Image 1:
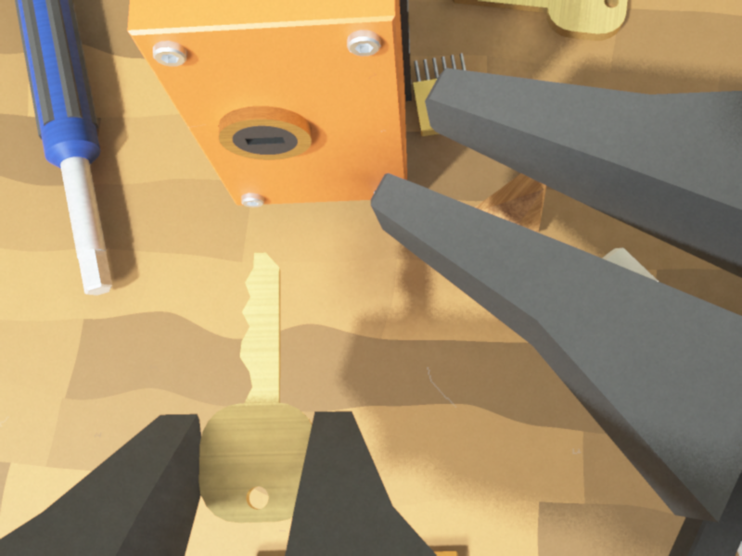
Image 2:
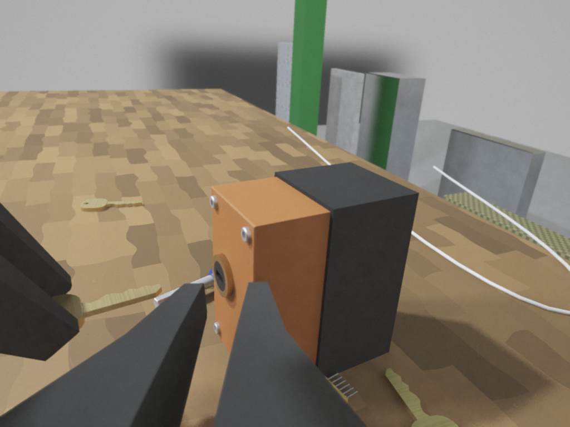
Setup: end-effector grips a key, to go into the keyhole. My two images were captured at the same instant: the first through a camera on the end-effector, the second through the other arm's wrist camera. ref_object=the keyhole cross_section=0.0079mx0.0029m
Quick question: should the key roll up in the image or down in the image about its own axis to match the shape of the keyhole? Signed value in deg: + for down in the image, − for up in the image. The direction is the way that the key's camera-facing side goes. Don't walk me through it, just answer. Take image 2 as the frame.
-3
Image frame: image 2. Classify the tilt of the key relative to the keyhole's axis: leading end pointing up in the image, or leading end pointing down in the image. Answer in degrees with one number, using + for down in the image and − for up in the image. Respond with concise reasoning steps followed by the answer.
Leading end at (161, 287)
30 mm back along its center line: (80, 310)
If it were straight, that would be at (79, 307)
The difference has a component of 2.8 px down in the image
At about 2.7 px/mm, that's 2.8 / 2.7 = 1.0 mm
Its rear end leans asin(1.0 / 30) = 2° that way, so its leading end points up in the image
=> -2
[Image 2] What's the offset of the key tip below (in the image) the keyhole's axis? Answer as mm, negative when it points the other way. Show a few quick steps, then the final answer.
Leading end at (161, 287), keyhole at (219, 276)
Gap along the axis ≈ 25.1 mm
Pushed straight in, it lands at (219, 273)
Its miss has a component of 2.5 px up in the image
Scale that way ≈ 2.31 px/mm
Offset = 2.5 / 2.31 = 1.1 mm
=> -1.1
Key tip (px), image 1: (260, 254)
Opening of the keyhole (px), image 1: (265, 140)
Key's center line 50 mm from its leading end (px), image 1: (258, 520)
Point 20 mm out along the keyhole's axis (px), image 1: (263, 232)
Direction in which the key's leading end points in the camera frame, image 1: [-0.03, -0.97, 0.25]
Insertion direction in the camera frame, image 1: [-0.02, -0.96, 0.28]
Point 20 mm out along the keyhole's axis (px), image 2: (173, 287)
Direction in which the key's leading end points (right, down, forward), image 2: [0.87, -0.20, 0.45]
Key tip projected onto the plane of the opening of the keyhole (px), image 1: (263, 138)
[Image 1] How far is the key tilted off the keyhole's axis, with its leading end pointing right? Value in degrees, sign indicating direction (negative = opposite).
-1
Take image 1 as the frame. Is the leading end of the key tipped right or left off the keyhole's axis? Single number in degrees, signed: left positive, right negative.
1
